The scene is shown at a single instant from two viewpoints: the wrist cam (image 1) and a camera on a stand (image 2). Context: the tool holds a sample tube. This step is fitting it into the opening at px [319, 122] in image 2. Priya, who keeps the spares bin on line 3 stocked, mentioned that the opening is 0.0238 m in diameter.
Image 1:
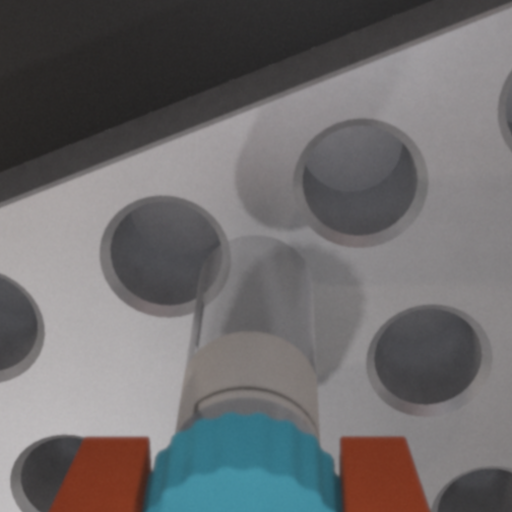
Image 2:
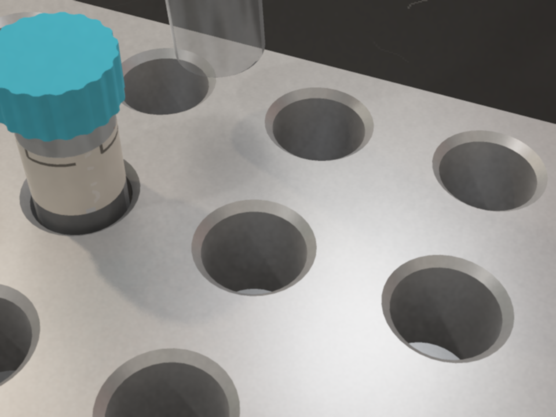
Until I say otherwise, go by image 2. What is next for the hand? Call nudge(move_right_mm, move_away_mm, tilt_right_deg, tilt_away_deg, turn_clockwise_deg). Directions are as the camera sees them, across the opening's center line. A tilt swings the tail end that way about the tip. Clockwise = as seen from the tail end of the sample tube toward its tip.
nudge(24.9, -4.0, 4, 4, 0)
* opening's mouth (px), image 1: [360, 184]
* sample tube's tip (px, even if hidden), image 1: [255, 283]
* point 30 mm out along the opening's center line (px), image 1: [371, 236]
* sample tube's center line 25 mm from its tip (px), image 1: [251, 353]
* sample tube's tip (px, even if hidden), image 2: [220, 49]
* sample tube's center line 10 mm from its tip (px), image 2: [216, 16]
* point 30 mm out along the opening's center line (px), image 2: [326, 24]
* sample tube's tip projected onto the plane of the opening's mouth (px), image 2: [222, 109]
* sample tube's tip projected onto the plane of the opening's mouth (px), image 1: [258, 247]

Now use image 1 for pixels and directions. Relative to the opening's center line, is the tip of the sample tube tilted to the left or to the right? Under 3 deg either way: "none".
none
